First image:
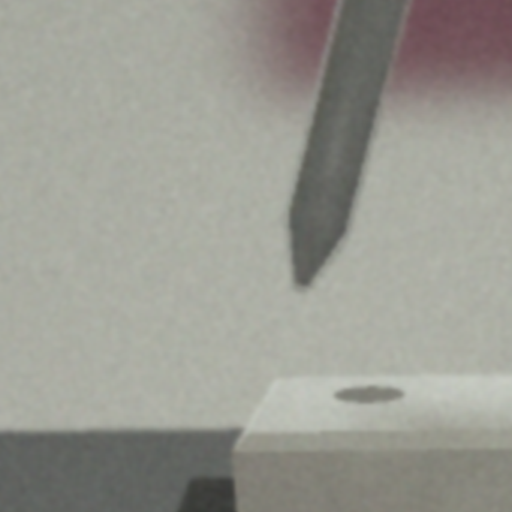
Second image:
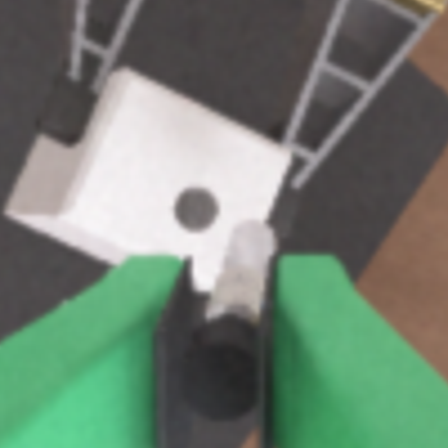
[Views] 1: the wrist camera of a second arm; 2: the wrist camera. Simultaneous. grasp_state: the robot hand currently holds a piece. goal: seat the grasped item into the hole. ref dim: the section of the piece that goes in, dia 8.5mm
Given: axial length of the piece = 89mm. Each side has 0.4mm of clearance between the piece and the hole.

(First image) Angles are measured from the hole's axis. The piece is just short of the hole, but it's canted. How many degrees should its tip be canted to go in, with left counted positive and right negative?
-17°
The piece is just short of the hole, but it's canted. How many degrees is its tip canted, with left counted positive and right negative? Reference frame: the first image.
+17°
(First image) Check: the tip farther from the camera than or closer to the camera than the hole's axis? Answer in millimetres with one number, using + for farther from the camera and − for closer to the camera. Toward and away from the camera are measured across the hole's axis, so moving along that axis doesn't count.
2
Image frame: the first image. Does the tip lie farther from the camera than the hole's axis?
Yes
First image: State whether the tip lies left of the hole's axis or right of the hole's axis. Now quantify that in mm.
Left, 8 mm
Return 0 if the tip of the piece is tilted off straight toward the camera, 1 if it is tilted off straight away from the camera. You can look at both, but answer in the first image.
0
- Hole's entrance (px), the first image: (369, 394)
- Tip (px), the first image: (299, 290)
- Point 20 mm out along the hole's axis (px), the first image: (363, 230)
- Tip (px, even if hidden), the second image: (253, 233)
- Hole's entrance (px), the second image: (196, 209)
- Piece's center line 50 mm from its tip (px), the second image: (238, 302)
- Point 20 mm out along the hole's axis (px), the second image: (230, 209)
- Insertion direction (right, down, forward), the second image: [-0.39, 0.17, 0.90]
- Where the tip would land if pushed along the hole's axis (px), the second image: (230, 232)
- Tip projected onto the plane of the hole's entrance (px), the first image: (305, 392)
